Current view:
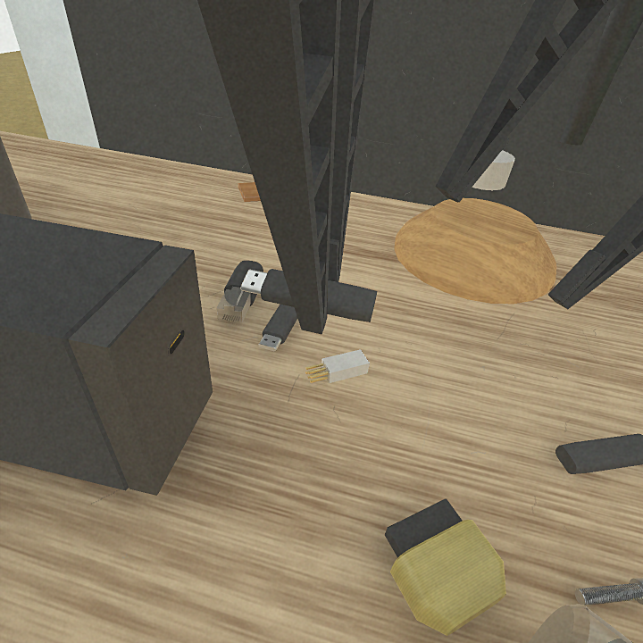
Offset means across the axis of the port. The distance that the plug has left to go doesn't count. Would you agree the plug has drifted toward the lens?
No
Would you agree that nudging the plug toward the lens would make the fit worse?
No
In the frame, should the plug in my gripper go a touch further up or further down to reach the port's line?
down
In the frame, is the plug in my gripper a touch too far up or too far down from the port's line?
up
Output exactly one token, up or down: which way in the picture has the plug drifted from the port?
up
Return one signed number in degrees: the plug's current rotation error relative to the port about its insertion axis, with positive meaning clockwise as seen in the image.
-17
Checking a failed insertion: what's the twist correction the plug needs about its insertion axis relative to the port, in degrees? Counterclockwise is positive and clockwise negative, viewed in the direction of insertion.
-17°
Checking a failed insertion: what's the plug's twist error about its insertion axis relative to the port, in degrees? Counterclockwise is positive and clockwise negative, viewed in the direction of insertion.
17°
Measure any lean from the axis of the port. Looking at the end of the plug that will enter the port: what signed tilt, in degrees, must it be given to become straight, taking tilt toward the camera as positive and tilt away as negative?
2°
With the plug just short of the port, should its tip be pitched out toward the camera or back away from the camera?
Out toward the camera
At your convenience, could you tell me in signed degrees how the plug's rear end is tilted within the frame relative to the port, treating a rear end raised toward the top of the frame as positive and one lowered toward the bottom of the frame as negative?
-2°
